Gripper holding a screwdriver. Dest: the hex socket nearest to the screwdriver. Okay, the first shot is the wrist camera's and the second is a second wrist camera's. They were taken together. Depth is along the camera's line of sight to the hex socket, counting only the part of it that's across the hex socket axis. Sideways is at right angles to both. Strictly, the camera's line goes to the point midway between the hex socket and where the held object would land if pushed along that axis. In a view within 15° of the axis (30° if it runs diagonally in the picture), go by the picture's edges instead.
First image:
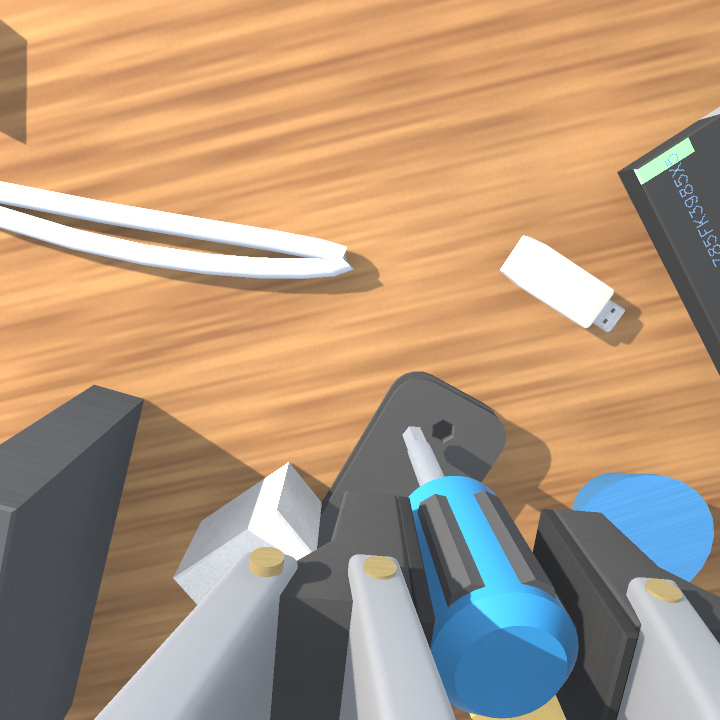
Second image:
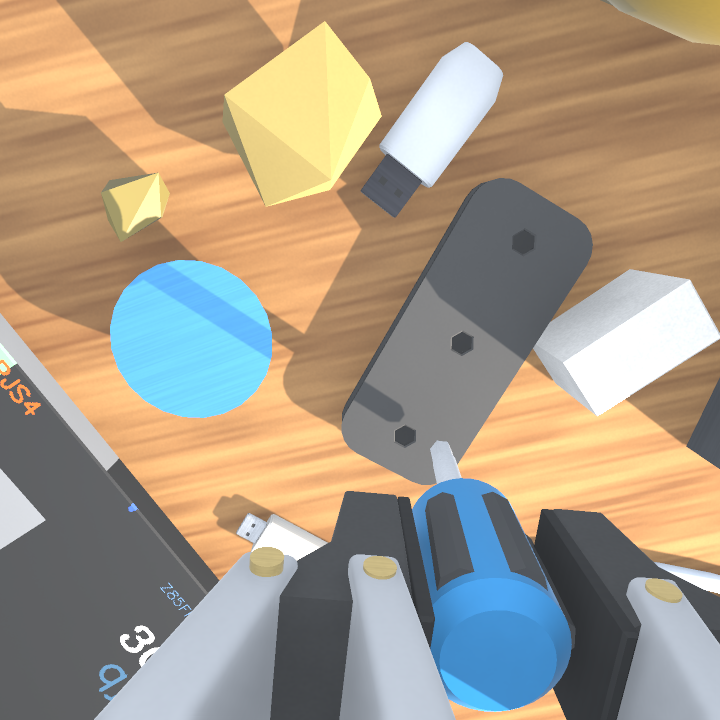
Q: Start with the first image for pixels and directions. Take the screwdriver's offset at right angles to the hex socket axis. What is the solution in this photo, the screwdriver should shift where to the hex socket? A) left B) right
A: B

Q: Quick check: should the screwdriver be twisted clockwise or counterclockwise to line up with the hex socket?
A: clockwise

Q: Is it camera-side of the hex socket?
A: Yes.

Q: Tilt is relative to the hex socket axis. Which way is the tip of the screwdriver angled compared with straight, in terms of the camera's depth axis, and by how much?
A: Toward the camera, 3°

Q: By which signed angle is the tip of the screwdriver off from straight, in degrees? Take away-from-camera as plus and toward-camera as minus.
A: -3°

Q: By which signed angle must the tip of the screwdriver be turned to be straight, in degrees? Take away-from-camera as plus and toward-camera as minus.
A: +3°

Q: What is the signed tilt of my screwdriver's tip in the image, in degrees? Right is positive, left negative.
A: -2°

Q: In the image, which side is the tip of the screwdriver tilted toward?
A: Left

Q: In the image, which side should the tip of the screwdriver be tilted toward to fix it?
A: Right
